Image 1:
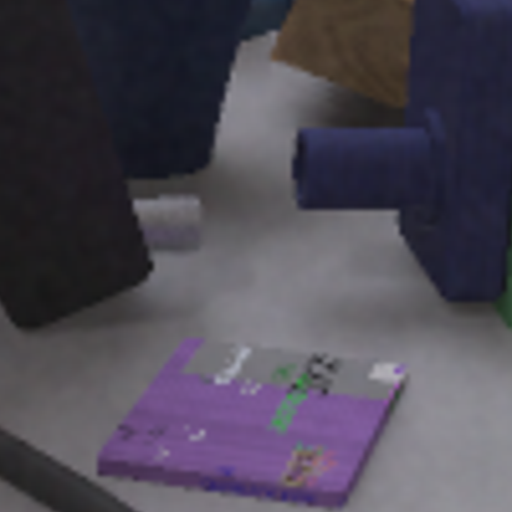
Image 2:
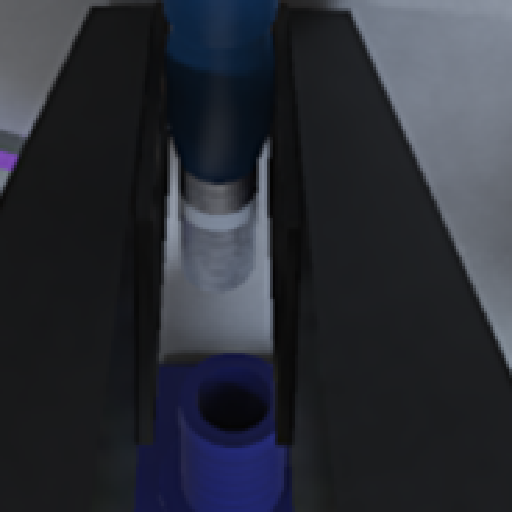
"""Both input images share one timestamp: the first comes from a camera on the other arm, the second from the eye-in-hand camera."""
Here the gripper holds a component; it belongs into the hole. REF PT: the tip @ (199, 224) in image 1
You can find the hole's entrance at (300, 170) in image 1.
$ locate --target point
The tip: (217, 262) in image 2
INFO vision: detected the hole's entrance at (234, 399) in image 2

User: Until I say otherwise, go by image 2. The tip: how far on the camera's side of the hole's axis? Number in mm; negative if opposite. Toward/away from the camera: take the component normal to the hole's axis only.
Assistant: -5.6
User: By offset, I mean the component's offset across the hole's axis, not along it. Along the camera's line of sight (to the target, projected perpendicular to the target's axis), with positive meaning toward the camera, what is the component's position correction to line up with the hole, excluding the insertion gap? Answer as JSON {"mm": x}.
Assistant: {"mm": 5.6}
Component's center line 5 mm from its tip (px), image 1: (154, 225)
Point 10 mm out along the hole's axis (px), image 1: (211, 171)
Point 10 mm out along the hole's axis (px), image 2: (235, 332)
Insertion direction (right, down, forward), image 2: [-0.02, 0.63, 0.78]
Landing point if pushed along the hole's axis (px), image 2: (217, 340)
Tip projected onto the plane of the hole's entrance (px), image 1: (300, 222)
